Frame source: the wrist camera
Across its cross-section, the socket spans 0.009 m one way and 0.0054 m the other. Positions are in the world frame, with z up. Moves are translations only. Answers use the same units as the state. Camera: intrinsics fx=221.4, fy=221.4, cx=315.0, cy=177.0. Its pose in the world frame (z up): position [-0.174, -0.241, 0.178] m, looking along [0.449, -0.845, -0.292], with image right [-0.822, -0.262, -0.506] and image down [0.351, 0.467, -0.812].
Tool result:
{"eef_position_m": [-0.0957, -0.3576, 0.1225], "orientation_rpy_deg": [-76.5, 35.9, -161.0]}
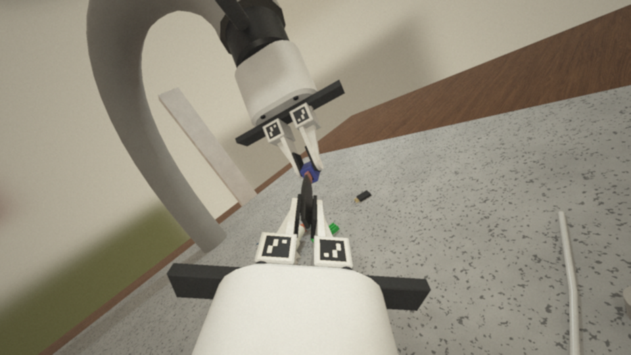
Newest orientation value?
[-76.5, 35.9, -161.0]
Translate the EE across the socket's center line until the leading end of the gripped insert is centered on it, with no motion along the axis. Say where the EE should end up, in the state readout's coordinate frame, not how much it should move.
[-0.0957, -0.3575, 0.1211]
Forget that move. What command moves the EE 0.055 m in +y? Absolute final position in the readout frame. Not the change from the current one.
[-0.0957, -0.3026, 0.1225]
